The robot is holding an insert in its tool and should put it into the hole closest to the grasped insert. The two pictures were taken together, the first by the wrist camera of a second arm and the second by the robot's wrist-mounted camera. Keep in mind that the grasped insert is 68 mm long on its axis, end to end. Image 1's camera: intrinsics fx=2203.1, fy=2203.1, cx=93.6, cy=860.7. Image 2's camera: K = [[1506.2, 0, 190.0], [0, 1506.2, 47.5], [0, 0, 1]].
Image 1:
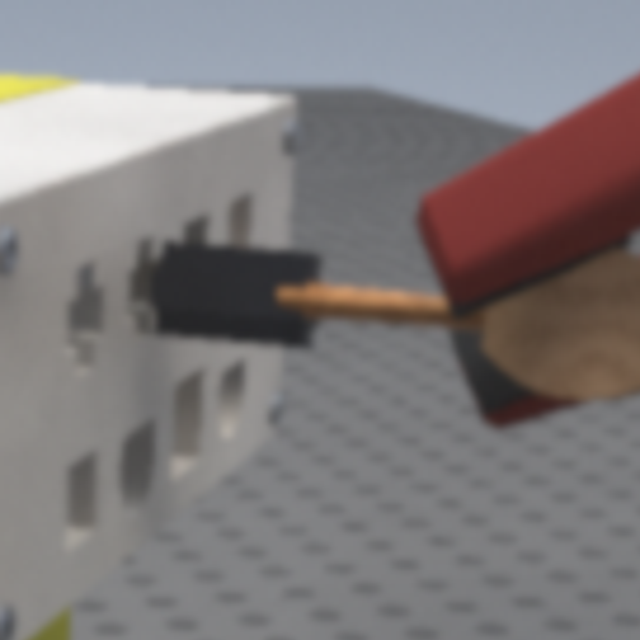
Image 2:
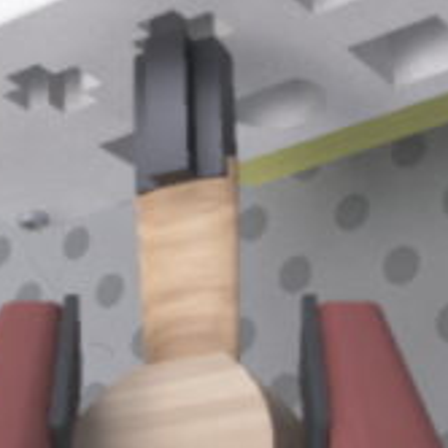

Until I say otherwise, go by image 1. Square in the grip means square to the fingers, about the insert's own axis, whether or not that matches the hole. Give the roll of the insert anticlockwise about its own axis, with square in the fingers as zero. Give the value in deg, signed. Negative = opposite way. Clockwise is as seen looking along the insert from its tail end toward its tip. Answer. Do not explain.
23
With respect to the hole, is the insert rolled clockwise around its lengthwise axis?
yes
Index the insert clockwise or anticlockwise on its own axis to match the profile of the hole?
anticlockwise
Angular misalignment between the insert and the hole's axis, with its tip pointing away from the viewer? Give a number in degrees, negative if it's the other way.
0
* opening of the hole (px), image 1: (143, 288)
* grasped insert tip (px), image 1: (163, 288)
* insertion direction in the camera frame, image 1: [-0.94, -0.16, 0.29]
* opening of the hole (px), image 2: (182, 37)
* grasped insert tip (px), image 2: (182, 53)
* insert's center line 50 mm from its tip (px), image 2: (193, 425)
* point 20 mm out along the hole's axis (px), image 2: (186, 171)
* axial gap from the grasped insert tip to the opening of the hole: 2.7 mm
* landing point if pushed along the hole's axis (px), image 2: (182, 36)
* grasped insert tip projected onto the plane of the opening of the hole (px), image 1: (144, 287)
